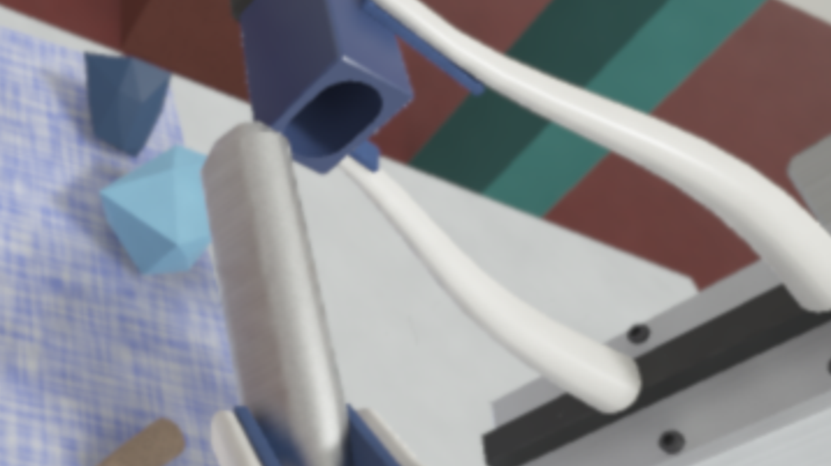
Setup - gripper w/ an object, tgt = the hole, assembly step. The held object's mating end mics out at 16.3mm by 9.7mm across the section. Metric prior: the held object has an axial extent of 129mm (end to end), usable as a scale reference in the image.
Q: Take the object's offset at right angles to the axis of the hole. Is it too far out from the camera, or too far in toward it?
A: Too far in toward the camera, 7.8 mm.

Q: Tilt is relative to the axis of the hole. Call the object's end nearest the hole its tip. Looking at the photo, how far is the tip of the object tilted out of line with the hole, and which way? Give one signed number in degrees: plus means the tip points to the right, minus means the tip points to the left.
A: -3°

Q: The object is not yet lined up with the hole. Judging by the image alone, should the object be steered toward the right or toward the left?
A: Toward the right

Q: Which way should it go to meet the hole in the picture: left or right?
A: Right

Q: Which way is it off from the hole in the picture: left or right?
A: Left

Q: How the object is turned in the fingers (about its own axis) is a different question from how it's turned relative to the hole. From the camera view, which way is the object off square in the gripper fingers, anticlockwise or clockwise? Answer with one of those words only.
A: clockwise

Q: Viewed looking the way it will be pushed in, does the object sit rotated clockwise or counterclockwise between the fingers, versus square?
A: clockwise

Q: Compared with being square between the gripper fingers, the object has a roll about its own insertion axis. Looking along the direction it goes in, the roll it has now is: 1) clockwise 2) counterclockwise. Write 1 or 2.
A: 1

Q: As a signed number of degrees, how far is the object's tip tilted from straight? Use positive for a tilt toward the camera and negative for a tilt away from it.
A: +17°
